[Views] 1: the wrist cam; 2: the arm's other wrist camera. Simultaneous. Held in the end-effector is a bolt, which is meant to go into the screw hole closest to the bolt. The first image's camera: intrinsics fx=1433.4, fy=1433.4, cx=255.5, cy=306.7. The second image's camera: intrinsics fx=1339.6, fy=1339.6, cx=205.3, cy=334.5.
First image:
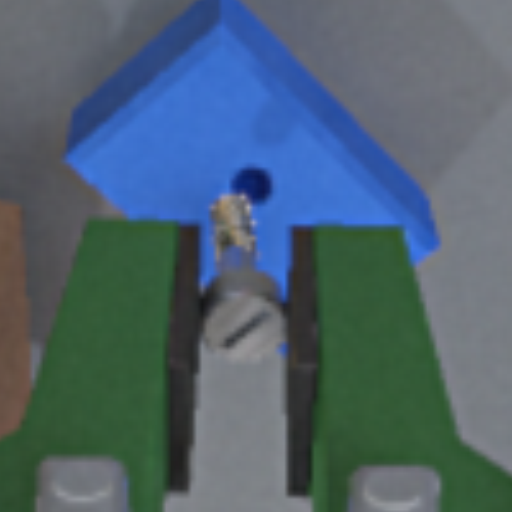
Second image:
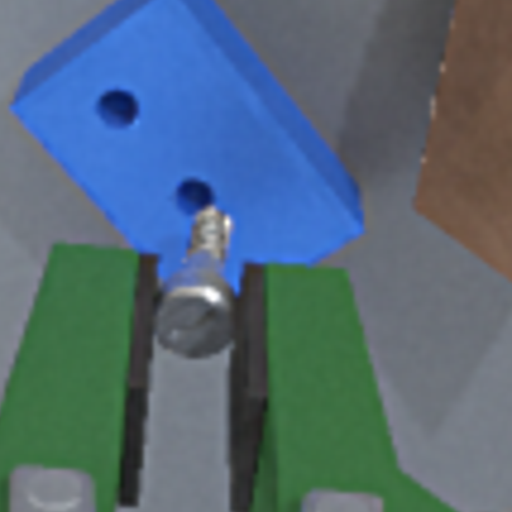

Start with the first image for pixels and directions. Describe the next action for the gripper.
Swing the bolt's tail end 2.6° left, pivoting on its leading end. Move the bolt 2.7 mm right. Then push it straight in.
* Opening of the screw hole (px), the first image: x=251, y=186
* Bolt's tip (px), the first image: x=230, y=211
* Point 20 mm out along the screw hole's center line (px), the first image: x=256, y=273
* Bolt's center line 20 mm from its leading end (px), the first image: x=242, y=304
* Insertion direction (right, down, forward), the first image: [-0.03, -0.55, 0.83]
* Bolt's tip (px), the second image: x=212, y=225
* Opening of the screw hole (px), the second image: x=193, y=198
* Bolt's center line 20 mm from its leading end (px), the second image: x=197, y=304
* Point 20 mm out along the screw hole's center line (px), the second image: x=184, y=274
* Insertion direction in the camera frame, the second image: [0.04, -0.54, 0.84]
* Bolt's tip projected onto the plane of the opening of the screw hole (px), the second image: x=214, y=202
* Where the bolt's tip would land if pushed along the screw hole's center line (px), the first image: x=229, y=185
